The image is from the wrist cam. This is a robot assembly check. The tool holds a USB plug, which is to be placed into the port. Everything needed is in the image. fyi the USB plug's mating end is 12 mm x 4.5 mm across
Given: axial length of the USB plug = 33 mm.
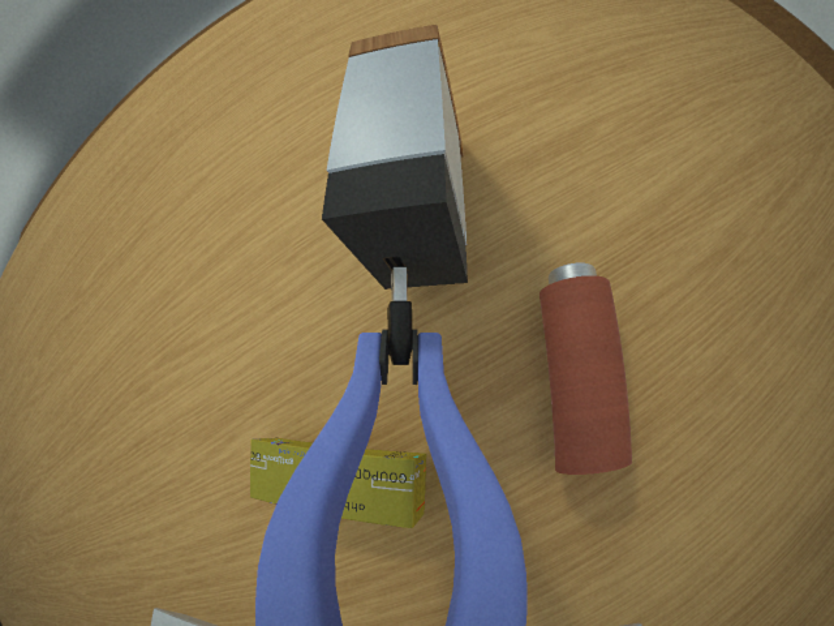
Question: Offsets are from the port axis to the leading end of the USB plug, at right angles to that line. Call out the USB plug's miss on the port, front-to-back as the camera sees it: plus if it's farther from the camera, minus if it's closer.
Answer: -2.0 mm
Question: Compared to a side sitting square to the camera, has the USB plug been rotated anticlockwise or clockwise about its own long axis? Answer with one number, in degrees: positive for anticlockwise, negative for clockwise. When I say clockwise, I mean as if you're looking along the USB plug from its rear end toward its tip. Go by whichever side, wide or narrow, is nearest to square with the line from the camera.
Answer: -5
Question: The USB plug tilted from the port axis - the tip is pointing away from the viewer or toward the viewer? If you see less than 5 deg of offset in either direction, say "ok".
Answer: toward
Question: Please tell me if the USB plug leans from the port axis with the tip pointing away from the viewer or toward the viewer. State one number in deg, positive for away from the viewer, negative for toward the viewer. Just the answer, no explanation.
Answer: -10
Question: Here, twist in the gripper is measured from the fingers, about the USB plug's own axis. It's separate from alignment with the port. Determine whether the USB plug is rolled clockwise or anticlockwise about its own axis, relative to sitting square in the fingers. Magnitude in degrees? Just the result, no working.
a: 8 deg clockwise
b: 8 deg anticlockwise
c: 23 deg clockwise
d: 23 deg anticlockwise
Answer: a
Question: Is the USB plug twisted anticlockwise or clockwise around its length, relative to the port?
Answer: clockwise
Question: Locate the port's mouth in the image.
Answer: (396, 265)
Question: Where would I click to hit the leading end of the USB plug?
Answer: (398, 270)
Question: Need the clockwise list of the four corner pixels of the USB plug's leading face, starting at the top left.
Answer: (393, 266), (406, 266), (403, 274), (391, 274)
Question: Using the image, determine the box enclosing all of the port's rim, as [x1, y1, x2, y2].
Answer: [383, 257, 407, 272]
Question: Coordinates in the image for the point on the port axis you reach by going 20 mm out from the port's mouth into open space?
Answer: (395, 318)
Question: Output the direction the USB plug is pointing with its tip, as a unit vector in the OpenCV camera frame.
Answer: [-0.02, -0.99, 0.11]
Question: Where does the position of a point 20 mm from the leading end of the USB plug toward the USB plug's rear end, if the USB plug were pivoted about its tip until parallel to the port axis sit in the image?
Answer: (397, 325)
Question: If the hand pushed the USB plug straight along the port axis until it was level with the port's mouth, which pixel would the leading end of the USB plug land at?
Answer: (398, 262)
